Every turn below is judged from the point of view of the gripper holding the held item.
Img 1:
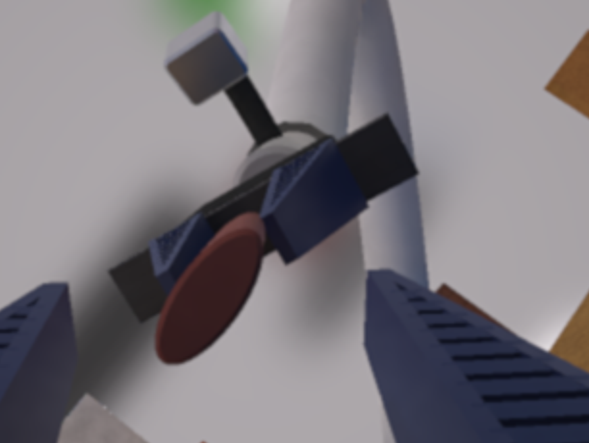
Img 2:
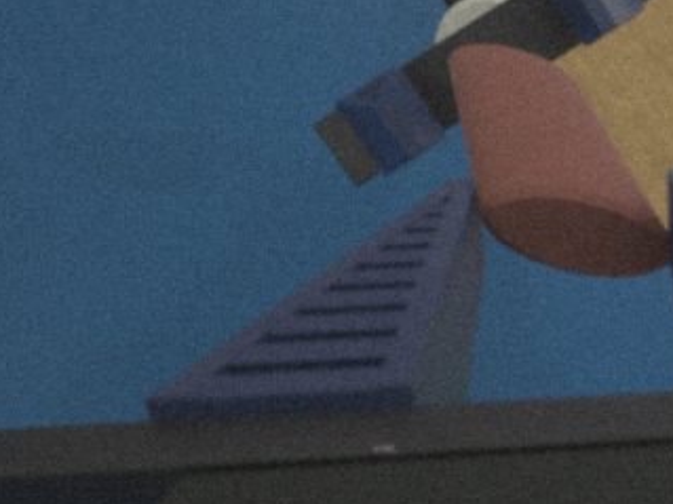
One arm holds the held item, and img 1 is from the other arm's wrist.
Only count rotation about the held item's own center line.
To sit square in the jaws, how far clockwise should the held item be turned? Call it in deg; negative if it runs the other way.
-25
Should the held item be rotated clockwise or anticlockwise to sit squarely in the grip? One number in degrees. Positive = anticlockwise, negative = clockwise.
25
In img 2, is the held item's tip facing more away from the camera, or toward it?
Away
